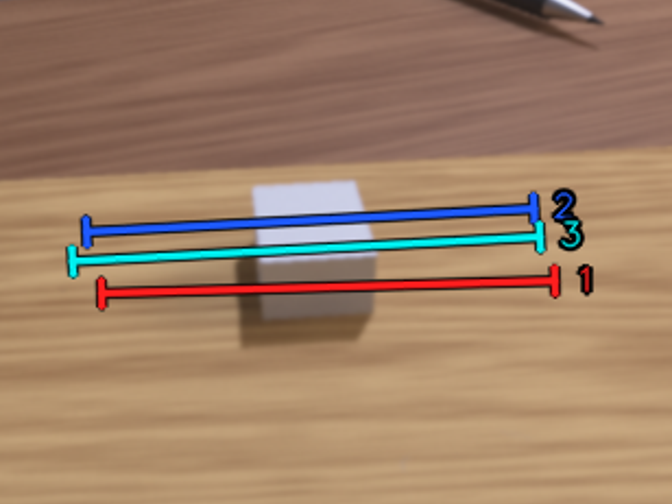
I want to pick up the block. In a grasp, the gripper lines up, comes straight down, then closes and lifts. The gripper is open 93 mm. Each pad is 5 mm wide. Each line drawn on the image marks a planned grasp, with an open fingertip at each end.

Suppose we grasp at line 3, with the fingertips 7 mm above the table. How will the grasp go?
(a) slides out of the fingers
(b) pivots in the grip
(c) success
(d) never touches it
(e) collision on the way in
c
